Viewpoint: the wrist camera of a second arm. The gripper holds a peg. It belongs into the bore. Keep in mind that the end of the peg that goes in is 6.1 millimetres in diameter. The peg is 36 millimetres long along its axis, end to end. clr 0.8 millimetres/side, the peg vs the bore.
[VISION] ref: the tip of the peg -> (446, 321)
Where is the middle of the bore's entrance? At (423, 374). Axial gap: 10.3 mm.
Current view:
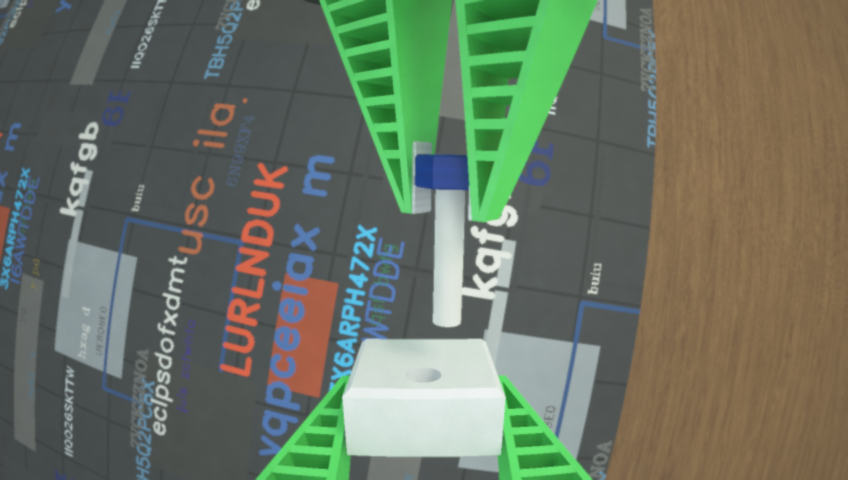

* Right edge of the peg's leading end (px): (460, 322)
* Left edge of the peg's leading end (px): (433, 321)
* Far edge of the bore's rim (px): (424, 367)
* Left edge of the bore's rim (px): (405, 374)
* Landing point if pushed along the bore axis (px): (446, 364)

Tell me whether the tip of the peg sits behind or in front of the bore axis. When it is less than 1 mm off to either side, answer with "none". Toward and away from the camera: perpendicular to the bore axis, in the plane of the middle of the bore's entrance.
Behind

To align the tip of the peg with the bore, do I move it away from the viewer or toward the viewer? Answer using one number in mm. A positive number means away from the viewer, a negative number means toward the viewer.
-6

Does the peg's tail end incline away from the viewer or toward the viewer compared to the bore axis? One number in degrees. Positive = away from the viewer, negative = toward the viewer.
-2

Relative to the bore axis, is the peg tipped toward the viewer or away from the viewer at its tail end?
Toward
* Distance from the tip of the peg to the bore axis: 8 mm
